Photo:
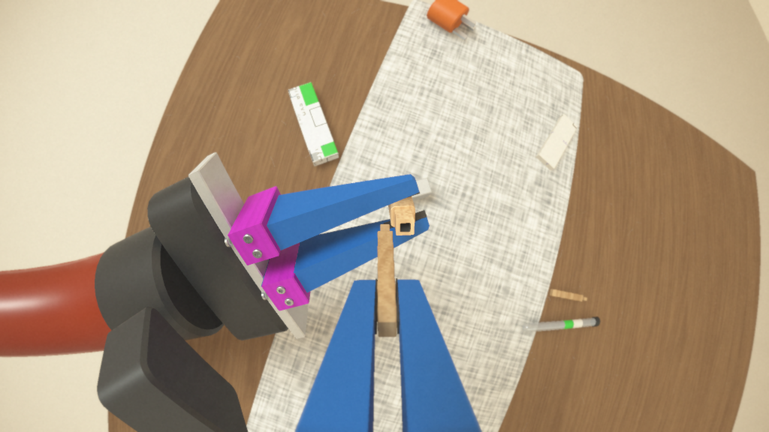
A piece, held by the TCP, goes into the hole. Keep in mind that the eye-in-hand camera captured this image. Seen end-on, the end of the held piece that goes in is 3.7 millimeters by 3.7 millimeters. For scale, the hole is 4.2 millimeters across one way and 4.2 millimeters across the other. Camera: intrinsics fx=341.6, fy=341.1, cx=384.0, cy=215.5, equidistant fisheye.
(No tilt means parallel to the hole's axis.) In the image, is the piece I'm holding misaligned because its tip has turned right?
Yes
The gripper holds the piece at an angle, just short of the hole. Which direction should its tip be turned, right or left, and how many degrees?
Left, 3 degrees
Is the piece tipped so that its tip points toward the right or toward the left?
Its tip points toward the right.
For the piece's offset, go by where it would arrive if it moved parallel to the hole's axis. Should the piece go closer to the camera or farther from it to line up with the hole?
Farther
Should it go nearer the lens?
No
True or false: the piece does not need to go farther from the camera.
False
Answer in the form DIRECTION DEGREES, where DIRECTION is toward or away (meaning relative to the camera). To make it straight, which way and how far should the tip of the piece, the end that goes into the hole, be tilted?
away 2
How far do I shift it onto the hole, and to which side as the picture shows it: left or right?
8.1 mm to the right
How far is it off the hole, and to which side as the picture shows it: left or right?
8.1 mm to the left
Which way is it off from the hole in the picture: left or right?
Left
